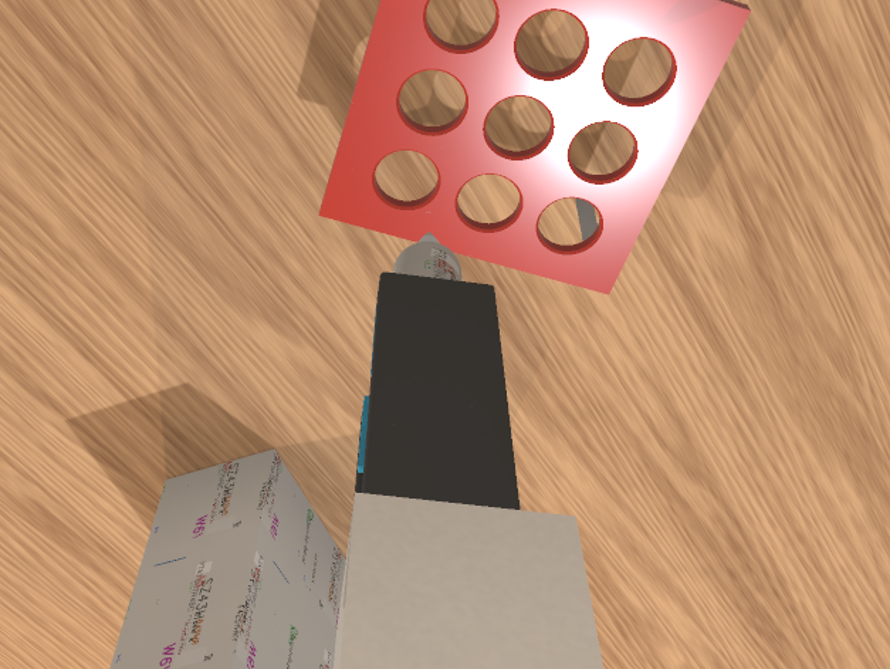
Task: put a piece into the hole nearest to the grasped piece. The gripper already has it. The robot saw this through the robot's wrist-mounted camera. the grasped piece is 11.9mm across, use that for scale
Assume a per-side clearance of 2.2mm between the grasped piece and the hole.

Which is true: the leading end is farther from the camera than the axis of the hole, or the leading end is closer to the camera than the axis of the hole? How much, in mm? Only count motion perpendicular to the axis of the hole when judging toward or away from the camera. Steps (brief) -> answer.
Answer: Leading end at [429, 234], hole at [432, 102]
Gap along the axis ≈ 62.8 mm
Pushed straight in, it lands at [433, 98]
Its miss has a component of 5.0 px closer to the camera
Scale that way ≈ 3.85 px/mm
Offset = 5.0 / 3.85 = 1.3 mm
So: closer, 1.3 mm
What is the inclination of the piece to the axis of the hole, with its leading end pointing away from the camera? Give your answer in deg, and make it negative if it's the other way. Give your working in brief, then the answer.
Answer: Leading end at [429, 234]
20 mm back along its center line: [427, 263]
If it were straight, that would be at [427, 293]
The difference has a component of 26.5 px closer to the camera
At about 4.63 px/mm, that's 26.5 / 4.63 = 5.7 mm
Its rear end leans asin(5.7 / 20) = 17° that way, so its leading end points farther from the camera
So: 17
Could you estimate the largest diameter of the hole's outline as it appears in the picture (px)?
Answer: 67 px
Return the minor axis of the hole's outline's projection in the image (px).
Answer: 62 px
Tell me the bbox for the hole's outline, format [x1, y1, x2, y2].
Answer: [399, 71, 465, 133]
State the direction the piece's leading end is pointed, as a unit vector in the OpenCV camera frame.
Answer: [0.02, -0.35, 0.94]
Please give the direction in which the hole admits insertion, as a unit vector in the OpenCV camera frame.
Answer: [0.02, -0.60, 0.80]
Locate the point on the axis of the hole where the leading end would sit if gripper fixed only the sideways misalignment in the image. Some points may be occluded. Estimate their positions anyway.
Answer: [427, 240]
